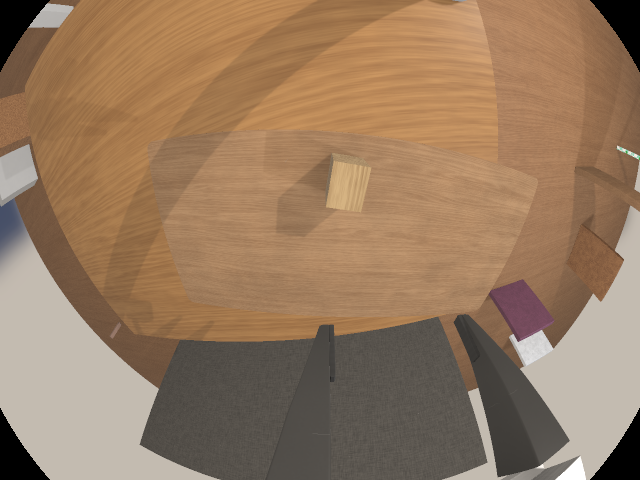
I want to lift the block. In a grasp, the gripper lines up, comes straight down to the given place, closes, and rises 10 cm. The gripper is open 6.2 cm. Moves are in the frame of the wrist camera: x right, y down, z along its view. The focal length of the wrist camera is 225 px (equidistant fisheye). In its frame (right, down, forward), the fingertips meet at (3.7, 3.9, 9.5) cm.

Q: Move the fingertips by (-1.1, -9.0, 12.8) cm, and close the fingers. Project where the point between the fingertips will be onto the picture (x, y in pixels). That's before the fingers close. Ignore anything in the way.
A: (345, 189)

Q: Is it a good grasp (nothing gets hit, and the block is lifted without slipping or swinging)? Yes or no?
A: Yes

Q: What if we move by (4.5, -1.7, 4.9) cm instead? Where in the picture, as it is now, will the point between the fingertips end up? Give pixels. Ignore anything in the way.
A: (436, 270)

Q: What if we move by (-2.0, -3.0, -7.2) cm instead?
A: (457, 319)
